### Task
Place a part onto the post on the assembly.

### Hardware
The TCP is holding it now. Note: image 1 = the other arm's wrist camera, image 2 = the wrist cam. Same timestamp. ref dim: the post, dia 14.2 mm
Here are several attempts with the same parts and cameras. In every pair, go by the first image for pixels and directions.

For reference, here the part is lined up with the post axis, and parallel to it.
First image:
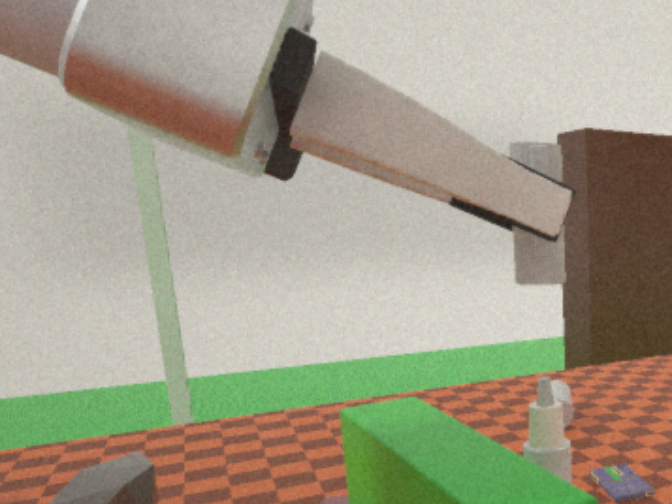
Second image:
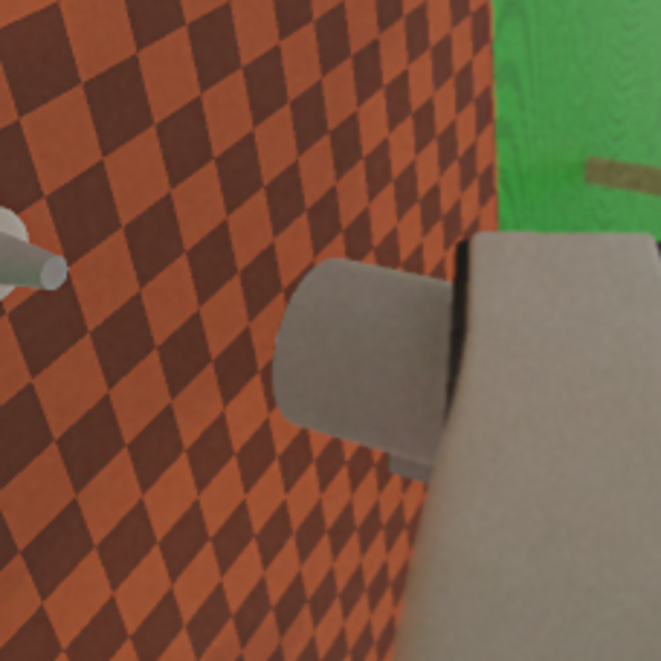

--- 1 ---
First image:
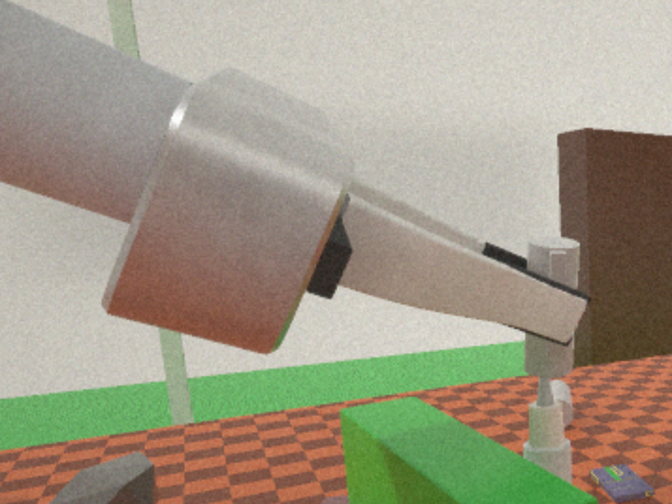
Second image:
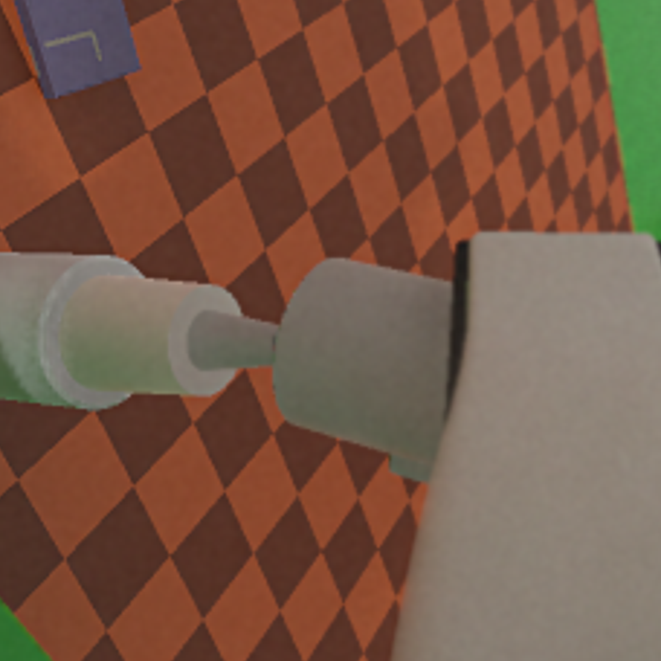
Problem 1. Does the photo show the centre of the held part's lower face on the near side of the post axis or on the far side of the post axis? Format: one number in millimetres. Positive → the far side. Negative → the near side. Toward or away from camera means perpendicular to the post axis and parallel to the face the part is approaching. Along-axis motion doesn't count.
+0.4
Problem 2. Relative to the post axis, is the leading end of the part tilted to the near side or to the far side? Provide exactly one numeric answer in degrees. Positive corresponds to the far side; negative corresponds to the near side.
+10.6
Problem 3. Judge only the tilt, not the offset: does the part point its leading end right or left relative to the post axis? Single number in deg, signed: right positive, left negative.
-4.3
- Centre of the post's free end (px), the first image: (544, 378)
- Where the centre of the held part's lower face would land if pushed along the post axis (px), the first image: (548, 377)

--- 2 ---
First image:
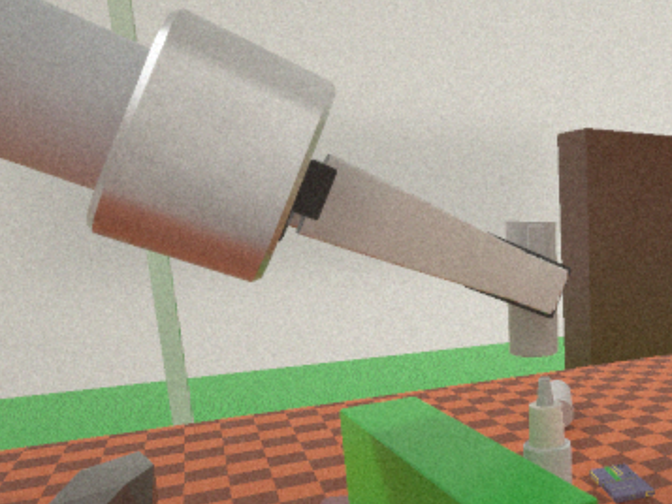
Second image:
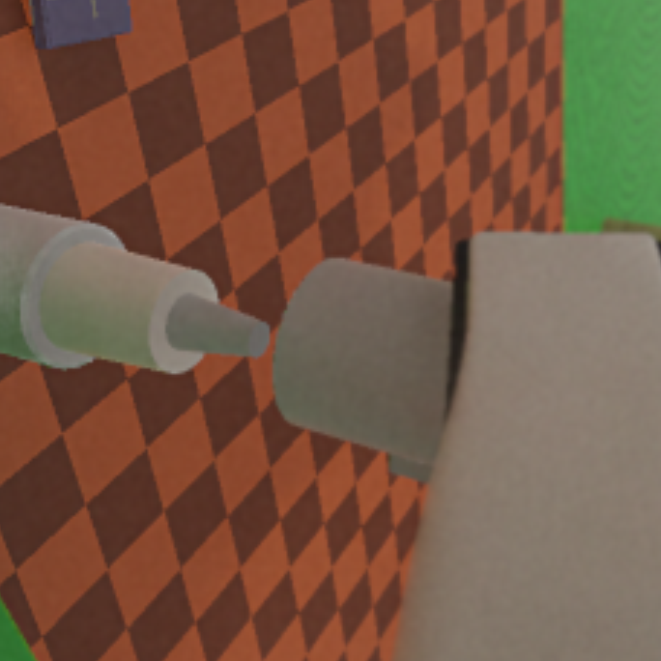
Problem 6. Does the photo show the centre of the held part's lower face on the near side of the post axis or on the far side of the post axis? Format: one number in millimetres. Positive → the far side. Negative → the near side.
+2.6
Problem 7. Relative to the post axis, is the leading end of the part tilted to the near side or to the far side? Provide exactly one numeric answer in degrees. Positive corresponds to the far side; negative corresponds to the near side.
+1.4
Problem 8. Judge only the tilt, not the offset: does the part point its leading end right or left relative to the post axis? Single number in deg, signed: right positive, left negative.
-1.0
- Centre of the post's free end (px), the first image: (544, 378)
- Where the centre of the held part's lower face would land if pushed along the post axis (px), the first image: (535, 377)
